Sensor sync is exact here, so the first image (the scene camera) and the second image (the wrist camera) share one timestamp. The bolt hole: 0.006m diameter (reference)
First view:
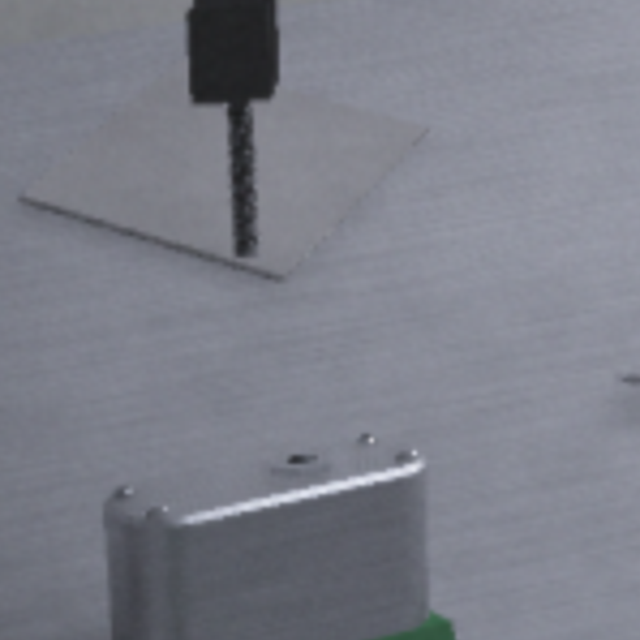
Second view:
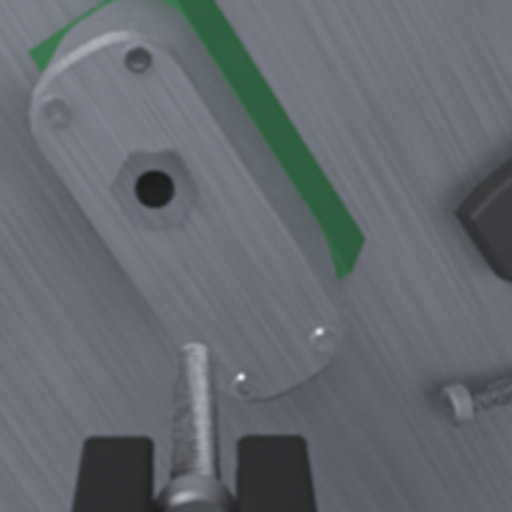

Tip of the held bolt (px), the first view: [246, 255]
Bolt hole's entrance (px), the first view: [301, 459]
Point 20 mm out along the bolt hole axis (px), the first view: [297, 355]
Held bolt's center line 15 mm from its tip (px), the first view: [242, 172]
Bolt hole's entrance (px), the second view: [154, 189]
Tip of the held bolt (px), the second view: [196, 361]
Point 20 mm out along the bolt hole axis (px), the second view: [149, 236]
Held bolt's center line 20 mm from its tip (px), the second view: [195, 447]
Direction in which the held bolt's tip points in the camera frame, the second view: [-0.06, -0.29, 0.96]
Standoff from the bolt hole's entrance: 40.4 mm
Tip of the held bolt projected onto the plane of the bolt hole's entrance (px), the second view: [197, 241]
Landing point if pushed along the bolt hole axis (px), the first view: [256, 471]
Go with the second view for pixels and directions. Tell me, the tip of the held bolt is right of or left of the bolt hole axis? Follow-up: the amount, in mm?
6.7 mm right
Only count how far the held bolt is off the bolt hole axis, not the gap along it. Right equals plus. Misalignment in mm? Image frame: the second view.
6.7 mm
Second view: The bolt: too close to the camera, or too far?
Too far
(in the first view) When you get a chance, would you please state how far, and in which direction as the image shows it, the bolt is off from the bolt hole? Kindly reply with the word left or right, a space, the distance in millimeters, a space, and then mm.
left 8.5 mm
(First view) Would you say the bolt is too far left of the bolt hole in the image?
Yes
